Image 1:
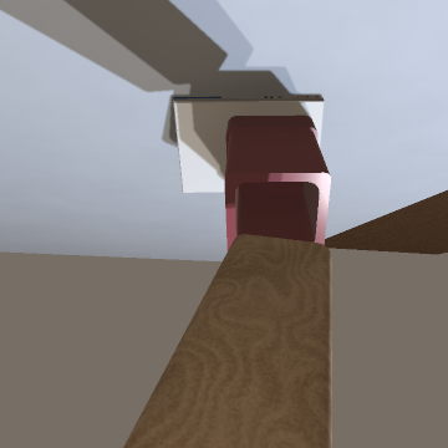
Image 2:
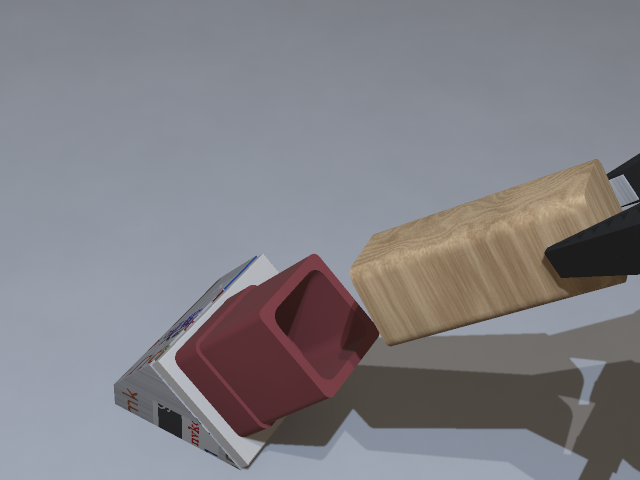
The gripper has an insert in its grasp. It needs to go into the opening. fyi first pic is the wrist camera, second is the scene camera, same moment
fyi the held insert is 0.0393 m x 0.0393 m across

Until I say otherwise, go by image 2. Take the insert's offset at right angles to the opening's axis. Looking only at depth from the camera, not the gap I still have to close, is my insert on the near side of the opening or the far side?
It's on the far side.
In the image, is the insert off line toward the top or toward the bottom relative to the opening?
Toward the top
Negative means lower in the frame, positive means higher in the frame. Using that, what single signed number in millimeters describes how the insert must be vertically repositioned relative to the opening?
-2 mm
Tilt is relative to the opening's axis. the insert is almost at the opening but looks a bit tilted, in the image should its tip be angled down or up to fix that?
its tip should be angled down.
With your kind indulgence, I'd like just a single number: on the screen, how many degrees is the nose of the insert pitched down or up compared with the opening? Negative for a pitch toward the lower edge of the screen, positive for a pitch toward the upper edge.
+8°
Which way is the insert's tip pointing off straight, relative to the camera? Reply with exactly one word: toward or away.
toward
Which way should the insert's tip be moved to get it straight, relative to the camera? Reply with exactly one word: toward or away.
away
